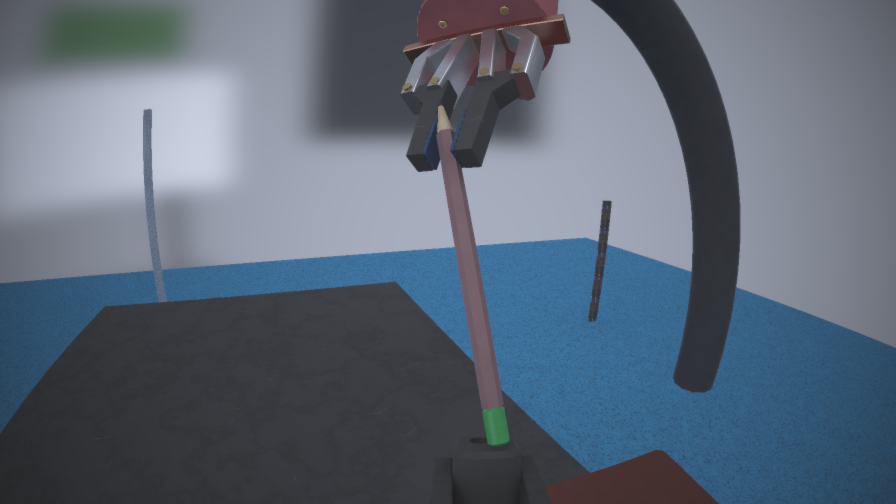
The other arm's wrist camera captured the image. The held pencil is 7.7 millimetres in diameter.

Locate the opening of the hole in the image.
[480, 440]
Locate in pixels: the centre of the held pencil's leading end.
[499, 444]
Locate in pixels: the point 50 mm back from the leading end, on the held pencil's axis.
[475, 305]
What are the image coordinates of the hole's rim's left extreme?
[469, 440]
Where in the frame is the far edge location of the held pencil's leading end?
[498, 442]
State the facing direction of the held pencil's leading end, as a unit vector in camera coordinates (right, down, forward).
[0.16, 0.95, -0.25]
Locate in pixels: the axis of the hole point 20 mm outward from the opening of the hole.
[480, 388]
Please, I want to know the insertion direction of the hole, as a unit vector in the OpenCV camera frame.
[0.00, 0.98, -0.19]
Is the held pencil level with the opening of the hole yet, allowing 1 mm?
Yes
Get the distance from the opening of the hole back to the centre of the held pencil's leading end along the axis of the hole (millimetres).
0.9 mm
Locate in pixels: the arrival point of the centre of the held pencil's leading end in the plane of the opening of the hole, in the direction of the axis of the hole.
[499, 446]
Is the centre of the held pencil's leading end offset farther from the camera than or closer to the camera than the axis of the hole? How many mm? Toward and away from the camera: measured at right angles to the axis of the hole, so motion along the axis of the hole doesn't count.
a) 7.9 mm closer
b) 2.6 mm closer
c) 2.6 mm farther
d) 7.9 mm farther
a
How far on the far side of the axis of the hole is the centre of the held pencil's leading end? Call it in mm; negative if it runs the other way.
-7.9
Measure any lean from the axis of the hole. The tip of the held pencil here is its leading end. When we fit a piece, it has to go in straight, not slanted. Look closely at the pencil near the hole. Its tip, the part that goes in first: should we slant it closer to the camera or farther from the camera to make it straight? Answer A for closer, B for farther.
B
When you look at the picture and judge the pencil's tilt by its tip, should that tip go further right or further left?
The tip should go further left.
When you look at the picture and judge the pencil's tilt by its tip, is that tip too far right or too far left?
The tip is too far right.
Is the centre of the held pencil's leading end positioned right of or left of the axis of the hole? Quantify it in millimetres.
Right, 6.6 mm
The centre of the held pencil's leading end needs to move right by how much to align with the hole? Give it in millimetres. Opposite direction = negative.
-6.6
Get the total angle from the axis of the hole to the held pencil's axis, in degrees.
10°
